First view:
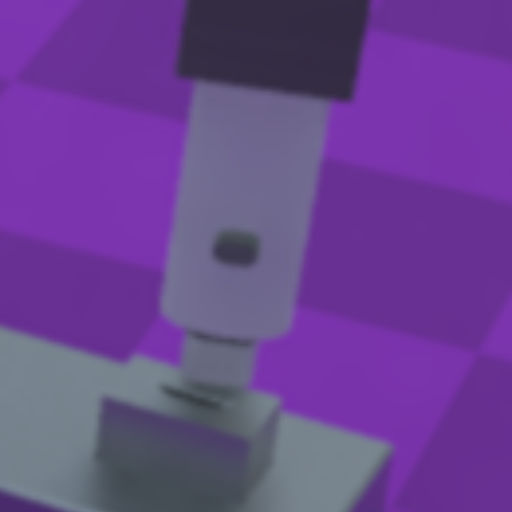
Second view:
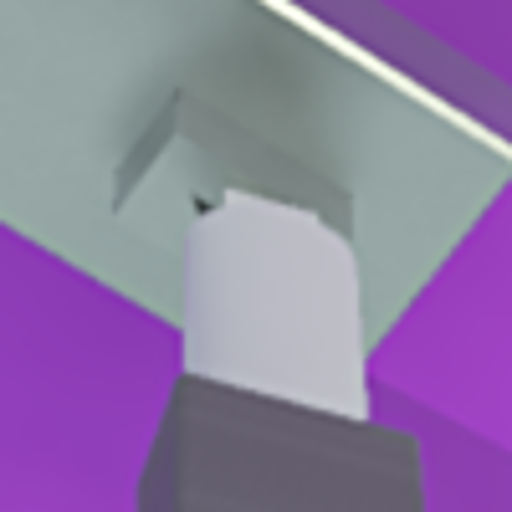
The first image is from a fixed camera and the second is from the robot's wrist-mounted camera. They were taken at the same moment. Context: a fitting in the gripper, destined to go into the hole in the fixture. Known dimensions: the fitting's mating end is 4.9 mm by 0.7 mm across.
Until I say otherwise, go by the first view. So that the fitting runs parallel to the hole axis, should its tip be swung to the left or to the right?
Right
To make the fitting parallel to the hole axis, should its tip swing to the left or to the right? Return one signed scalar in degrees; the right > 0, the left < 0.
2
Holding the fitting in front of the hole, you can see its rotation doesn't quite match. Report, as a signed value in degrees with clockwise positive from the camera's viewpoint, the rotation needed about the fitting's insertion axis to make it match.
+16 degrees
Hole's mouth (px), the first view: [191, 396]
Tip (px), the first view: [214, 381]
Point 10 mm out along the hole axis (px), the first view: [208, 270]
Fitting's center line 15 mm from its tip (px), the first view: [246, 192]
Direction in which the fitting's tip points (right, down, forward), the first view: [-0.05, 0.81, 0.59]
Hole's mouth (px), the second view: [232, 230]
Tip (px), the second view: [269, 207]
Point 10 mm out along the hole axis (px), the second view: [229, 326]
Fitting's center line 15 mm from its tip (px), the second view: [273, 358]
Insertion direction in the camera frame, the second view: [0.00, -0.55, 0.84]
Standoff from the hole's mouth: 0.2 mm
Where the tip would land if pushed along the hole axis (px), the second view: [269, 205]
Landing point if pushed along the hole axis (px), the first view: [214, 384]
